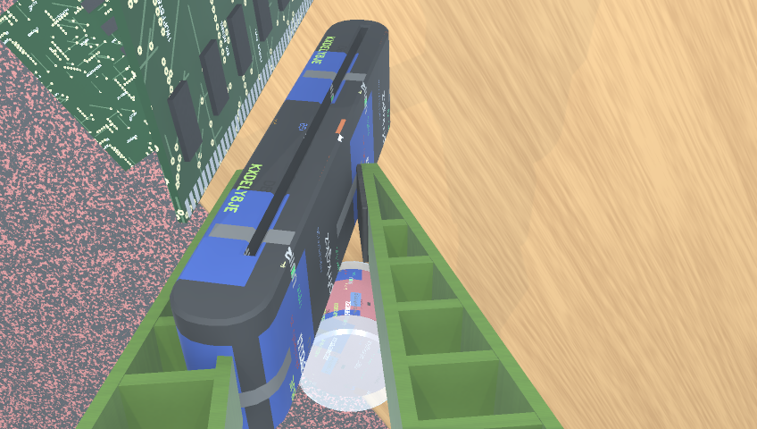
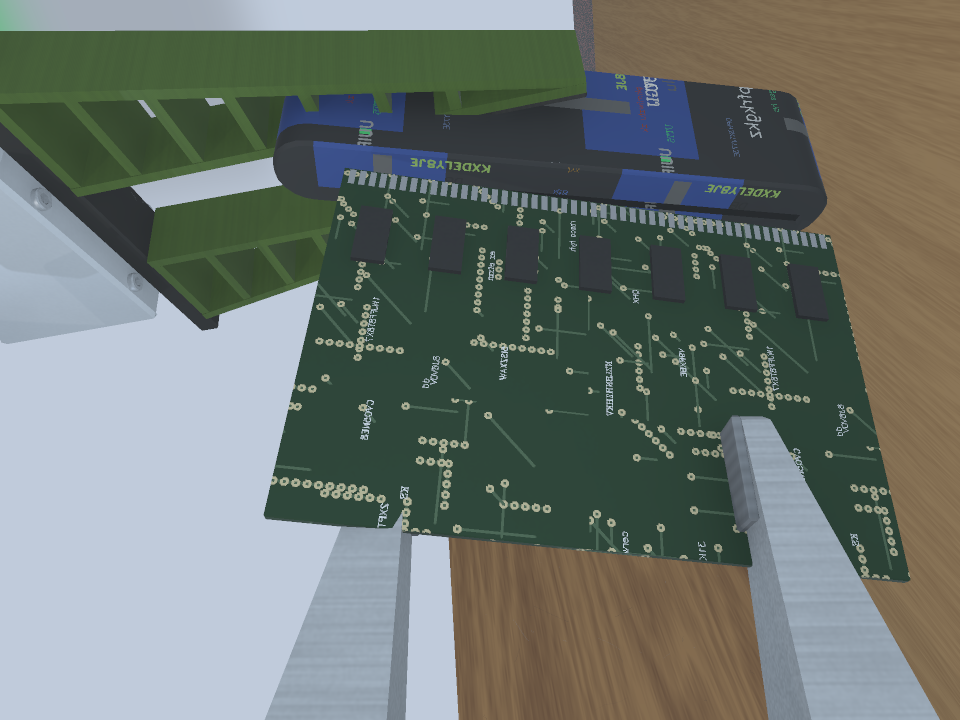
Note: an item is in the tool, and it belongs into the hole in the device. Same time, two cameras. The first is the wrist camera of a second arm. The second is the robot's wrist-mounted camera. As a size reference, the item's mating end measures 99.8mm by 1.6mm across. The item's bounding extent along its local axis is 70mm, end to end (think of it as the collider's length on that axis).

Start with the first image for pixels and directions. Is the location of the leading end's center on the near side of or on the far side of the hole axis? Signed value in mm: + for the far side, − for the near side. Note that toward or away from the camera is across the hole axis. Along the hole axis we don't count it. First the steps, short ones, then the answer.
The first image: leading end at (268, 75), hole at (319, 114)
The second image: leading end at (593, 204), hole at (585, 201)
Let g be the gap along the axis, d the offset away from the first image's camera, and s the offset to the right in the first image
s ≈ -10.6 mm
In the first image it looks 9.3 mm out along the axis: 0.87 g + 0.49 d + 0.02 s = 9.3
In the second image it looks 1.4 mm across the axis (right is positive): 1.0 d + 0.03 s = 1.4
Solving: g = 10.0 mm, d = 1.7 mm
=> 1.7
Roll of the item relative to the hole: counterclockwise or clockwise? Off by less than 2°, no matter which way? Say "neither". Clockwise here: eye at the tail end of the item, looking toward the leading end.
neither
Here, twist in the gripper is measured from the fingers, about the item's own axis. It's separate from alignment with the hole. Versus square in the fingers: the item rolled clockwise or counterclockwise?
Clockwise
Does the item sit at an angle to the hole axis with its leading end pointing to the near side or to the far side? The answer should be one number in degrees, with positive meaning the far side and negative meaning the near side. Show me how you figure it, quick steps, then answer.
If it were straight, the item would be seen about 64° from end-on
It's seen about 60° from end-on
Its tail end leans 64 - 60 = 4° to the near side, so its leading end points to the far side
=> 4
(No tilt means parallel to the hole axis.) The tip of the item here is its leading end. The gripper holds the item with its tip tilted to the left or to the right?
The tip is tilted to the right.
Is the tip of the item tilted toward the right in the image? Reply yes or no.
yes
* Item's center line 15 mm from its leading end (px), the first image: (257, 12)
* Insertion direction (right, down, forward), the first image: [0.02, 0.80, 0.61]
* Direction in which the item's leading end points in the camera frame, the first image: [0.06, 0.75, 0.65]
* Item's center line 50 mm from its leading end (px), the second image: (596, 431)
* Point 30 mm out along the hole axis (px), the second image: (595, 316)
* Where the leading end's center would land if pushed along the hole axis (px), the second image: (589, 167)
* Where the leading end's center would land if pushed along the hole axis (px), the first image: (273, 114)
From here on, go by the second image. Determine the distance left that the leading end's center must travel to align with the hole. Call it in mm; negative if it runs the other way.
1.5
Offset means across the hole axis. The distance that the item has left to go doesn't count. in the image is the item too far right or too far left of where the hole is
too far right
